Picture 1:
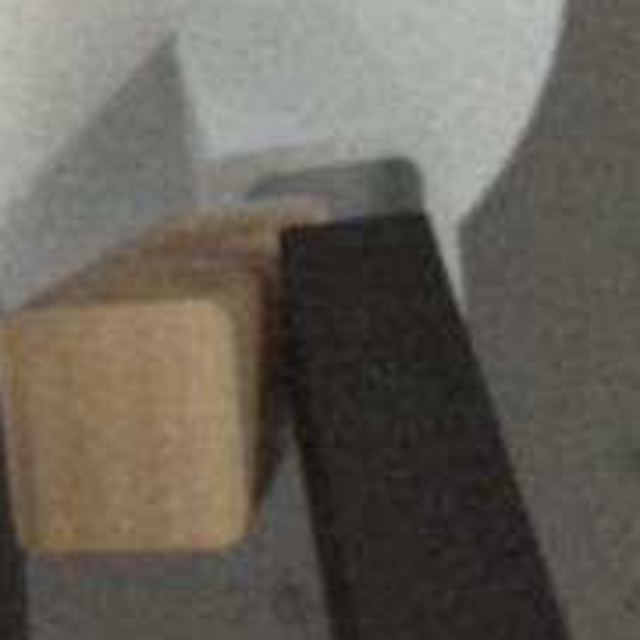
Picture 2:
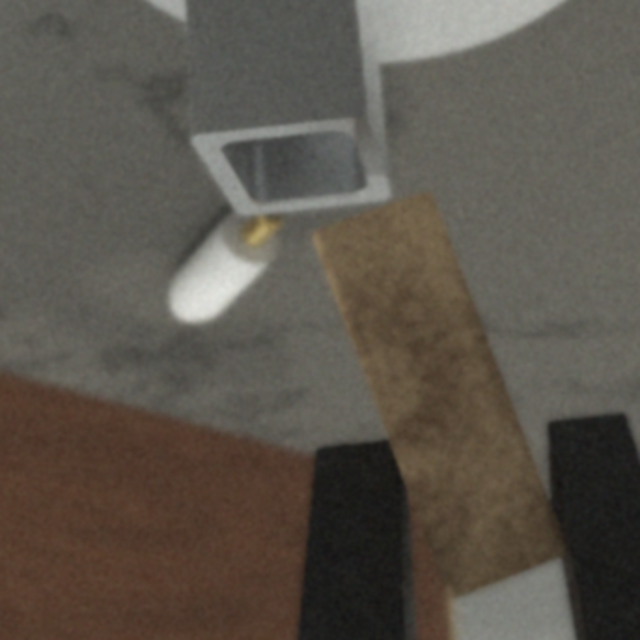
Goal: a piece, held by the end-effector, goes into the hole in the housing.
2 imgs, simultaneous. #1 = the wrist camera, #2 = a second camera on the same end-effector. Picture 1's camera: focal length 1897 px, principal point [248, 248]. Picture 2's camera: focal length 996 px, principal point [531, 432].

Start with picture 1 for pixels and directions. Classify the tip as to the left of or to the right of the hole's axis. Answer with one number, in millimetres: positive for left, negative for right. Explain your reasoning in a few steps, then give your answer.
Tip at [248, 299], hole at [340, 252]
Gap along the axis ≈ 7.2 mm
Pushed straight in, it lands at [239, 266]
Its miss has a component of 100.0 px left
Scale that way ≈ 13.88 px/mm
Offset = 100.0 / 13.88 = 7.2 mm
So: 7.2
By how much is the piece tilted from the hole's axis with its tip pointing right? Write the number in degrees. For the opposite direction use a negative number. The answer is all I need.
11
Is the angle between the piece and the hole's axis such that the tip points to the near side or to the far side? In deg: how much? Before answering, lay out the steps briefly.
Tip at [248, 299]
30 mm back along its center line: [149, 396]
If it were straight, that would be at [303, 488]
The difference has a component of 127.8 px to the near side
At about 17.22 px/mm, that's 127.8 / 17.22 = 7.4 mm
Its back end leans asin(7.4 / 30) = 14° that way, so its tip points to the far side
So: 14 degrees to the far side
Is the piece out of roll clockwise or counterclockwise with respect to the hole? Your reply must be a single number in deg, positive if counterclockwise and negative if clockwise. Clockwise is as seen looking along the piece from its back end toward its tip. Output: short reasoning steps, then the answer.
Across its tip, its midline runs from [241, 210] to [256, 388]
Matched to the hole, that would run from [238, 210] to [259, 387]
So it's rolled about 2° clockwise
So: -2
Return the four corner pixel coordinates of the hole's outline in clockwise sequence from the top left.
[241, 180], [419, 154], [436, 321], [263, 348]
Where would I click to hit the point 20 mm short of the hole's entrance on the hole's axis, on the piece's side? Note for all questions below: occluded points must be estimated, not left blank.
[386, 352]
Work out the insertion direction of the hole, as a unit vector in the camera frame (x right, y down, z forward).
[-0.10, -0.31, 0.95]
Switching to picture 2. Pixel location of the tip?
[376, 227]
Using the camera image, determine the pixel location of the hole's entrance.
[298, 170]
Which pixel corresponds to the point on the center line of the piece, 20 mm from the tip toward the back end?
[446, 411]
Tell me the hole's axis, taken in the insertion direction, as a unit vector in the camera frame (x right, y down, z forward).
[-0.12, -0.96, 0.24]
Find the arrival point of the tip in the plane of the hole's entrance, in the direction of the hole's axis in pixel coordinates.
[370, 163]
